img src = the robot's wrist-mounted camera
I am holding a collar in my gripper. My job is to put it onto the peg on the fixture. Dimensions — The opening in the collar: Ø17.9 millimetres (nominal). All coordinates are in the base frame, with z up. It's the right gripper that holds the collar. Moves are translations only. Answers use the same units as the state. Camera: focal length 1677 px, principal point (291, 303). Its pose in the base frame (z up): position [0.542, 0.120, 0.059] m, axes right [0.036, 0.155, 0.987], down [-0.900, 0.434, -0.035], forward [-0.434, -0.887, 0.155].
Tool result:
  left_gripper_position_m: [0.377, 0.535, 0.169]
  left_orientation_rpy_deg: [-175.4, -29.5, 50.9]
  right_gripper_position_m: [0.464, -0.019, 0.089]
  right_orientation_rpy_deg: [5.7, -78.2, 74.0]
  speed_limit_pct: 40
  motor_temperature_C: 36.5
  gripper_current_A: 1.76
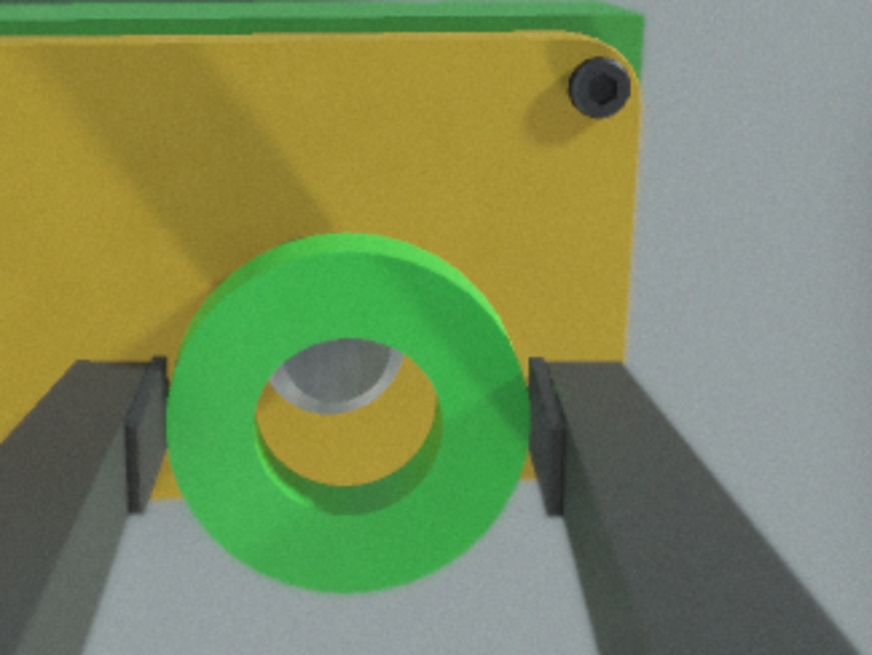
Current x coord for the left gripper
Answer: 0.377 m
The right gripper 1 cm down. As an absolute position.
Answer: [0.464, -0.019, 0.079]
